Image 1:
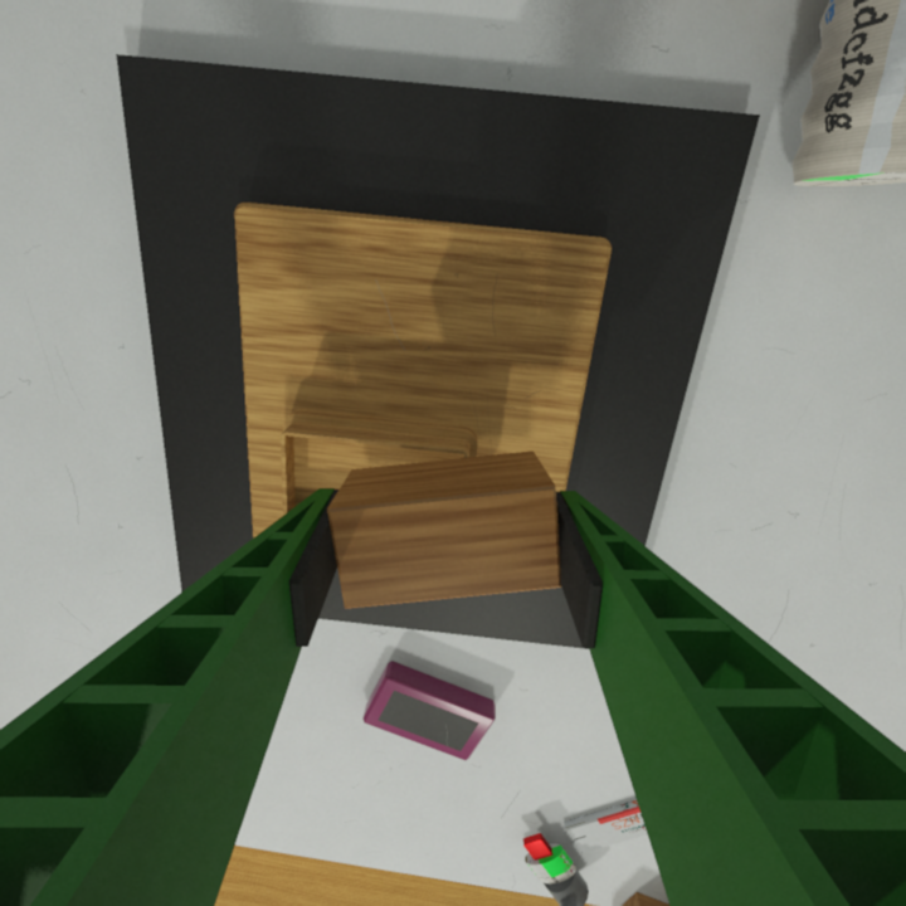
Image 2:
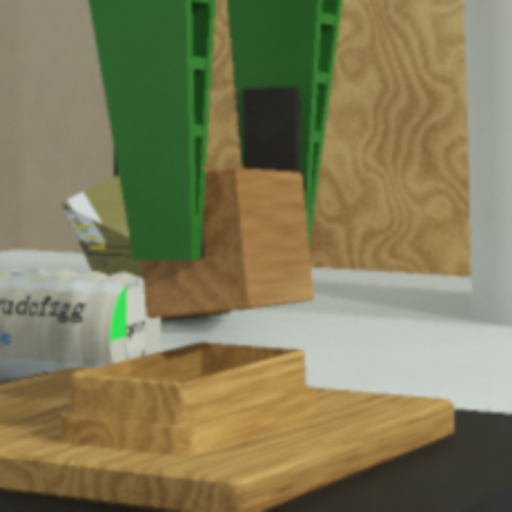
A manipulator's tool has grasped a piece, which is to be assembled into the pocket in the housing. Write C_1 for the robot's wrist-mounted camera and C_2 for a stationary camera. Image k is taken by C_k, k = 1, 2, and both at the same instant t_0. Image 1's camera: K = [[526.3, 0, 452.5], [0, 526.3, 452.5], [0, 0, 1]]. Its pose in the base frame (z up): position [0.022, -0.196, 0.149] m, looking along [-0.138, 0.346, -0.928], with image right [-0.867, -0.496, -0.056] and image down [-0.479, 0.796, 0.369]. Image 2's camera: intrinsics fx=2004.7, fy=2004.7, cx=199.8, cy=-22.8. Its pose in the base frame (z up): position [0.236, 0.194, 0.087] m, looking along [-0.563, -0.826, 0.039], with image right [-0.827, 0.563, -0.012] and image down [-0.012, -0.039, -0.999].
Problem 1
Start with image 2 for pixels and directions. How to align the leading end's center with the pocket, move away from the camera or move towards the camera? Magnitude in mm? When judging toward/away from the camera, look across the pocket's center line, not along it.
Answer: 17.8 mm towards
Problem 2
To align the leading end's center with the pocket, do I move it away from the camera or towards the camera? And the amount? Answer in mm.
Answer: 17.8 mm towards
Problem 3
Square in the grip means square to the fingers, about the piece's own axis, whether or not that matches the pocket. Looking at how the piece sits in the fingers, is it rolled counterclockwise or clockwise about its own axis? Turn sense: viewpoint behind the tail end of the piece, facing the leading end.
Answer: Counterclockwise
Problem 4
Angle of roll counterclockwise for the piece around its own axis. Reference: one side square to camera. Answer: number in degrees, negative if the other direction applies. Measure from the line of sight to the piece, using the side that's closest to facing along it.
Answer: -19
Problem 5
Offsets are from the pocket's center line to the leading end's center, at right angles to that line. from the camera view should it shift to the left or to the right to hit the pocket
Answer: to the left
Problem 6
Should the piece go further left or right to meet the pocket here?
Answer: left
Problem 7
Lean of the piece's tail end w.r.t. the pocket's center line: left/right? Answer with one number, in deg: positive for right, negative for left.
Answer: -5
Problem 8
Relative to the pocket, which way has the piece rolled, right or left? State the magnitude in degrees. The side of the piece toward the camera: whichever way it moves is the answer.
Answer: 11° right
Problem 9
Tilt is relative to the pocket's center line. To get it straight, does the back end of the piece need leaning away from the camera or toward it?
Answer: Toward the camera
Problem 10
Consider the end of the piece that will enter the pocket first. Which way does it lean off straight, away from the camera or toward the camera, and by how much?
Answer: Toward the camera, 7°
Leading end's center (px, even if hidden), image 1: [447, 501]
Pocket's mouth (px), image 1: [372, 486]
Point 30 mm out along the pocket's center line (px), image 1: [343, 549]
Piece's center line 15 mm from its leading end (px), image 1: [447, 525]
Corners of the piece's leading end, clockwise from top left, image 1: [354, 470], [530, 452], [536, 531], [366, 548]
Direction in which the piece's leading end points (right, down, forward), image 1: [-0.01, -0.25, 0.97]
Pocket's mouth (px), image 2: [192, 361]
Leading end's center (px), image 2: [233, 309]
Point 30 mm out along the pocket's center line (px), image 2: [190, 206]
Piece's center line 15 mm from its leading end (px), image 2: [226, 235]
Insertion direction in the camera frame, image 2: [0.01, 1.00, -0.04]
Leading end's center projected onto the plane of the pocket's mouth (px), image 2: [234, 347]
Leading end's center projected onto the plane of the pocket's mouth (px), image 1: [449, 487]
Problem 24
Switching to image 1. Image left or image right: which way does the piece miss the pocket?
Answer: Image right
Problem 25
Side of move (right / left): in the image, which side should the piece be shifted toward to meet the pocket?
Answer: Left
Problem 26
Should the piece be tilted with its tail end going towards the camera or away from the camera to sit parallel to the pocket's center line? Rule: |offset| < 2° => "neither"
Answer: Away
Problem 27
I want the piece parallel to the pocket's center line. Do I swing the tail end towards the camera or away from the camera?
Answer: Away
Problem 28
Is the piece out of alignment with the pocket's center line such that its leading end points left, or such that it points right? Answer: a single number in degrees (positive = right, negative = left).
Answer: -2
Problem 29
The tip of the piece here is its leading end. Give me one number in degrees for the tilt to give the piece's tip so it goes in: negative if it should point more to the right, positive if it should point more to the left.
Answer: -2°
